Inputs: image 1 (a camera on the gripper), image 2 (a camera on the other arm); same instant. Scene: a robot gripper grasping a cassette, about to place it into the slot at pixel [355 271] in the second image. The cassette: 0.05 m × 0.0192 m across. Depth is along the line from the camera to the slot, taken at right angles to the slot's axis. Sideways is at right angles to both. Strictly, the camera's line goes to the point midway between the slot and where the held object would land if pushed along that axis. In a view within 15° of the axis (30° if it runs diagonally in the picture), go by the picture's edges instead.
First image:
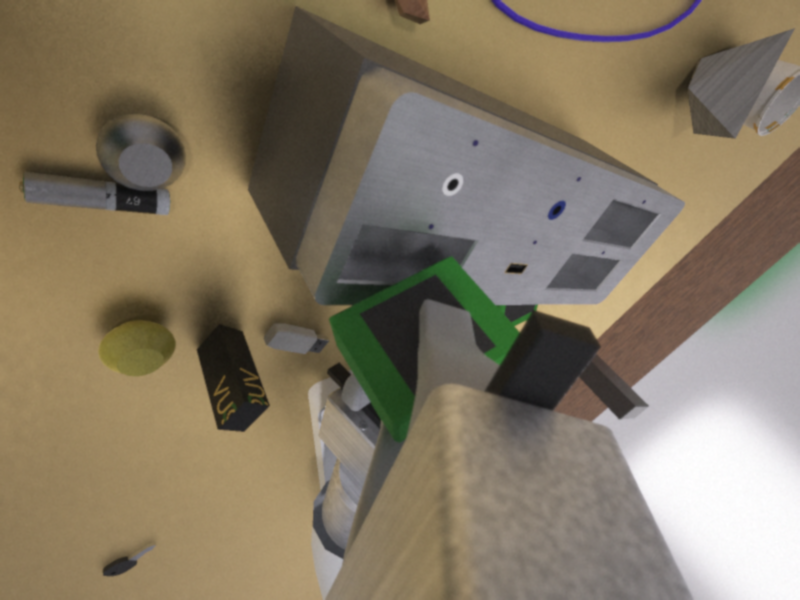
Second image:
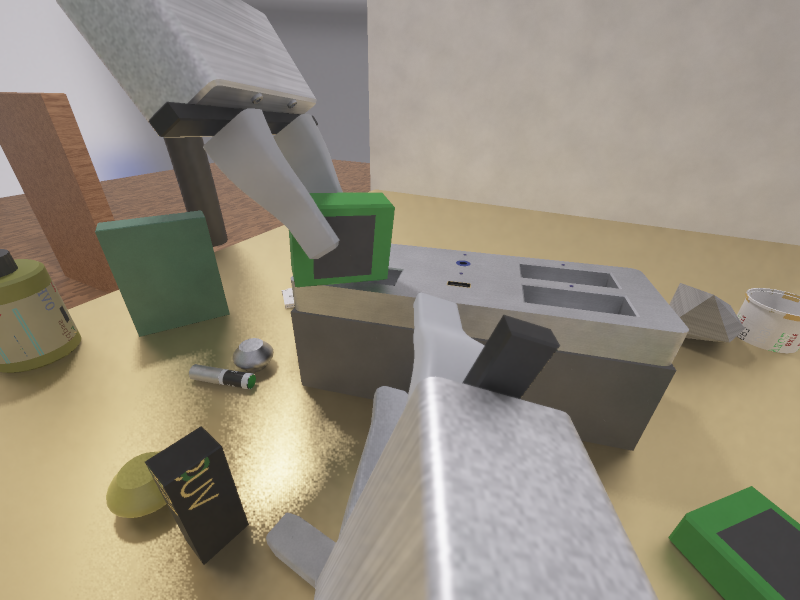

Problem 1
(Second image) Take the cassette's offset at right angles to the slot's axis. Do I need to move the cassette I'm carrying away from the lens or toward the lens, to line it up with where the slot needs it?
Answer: I need to move it away from the lens.
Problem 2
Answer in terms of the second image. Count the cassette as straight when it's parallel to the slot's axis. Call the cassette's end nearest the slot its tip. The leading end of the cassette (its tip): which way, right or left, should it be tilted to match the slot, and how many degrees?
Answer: Right, 4°
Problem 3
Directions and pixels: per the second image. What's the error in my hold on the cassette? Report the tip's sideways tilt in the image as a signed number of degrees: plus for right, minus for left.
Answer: -4°
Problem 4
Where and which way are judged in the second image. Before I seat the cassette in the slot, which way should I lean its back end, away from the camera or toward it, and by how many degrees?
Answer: Away from the camera, by 6 degrees.
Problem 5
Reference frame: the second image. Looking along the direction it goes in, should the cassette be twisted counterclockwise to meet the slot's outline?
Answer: No.
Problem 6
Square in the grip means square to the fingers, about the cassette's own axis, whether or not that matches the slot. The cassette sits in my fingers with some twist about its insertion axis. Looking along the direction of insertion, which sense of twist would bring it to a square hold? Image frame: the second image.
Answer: Clockwise
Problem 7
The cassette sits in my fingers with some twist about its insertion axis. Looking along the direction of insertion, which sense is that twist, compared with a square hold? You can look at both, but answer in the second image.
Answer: Counterclockwise
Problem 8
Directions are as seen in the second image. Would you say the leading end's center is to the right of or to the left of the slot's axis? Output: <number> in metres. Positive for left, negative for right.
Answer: 0.0093
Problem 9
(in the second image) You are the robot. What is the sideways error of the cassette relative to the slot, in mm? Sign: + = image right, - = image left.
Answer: -9.3 mm
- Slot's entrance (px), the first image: (412, 260)
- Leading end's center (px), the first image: (392, 298)
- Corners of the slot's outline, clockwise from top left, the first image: (363, 226), (476, 241), (450, 285), (339, 281)
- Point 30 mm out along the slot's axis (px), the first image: (458, 316)
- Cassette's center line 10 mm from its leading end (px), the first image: (406, 318)
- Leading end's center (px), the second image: (339, 275)
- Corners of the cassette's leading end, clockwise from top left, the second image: (294, 271), (375, 265), (384, 279), (297, 287)
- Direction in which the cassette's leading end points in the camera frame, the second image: [-0.10, 0.81, 0.58]
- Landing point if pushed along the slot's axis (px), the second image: (339, 281)
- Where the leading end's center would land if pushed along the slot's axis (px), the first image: (387, 292)
